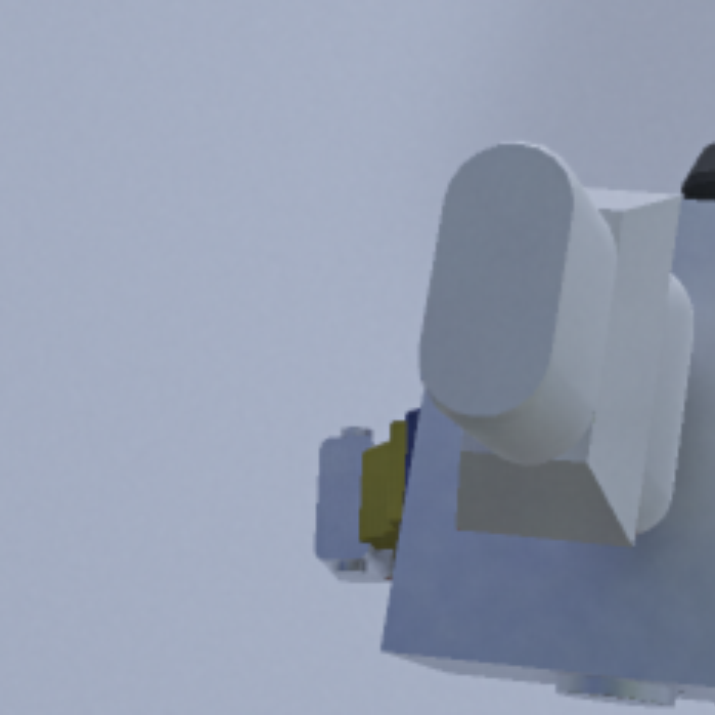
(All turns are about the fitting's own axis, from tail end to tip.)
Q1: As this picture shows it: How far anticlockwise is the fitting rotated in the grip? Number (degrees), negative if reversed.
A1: -7.6
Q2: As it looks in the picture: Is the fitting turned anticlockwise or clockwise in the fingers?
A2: clockwise
